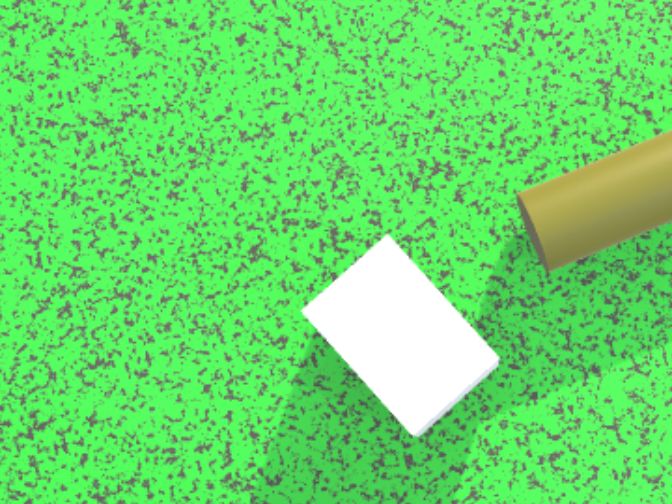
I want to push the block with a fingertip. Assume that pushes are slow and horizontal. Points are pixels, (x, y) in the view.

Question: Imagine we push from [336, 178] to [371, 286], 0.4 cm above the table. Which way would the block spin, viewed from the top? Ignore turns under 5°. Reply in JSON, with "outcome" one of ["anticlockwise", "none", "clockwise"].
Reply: {"outcome": "none"}
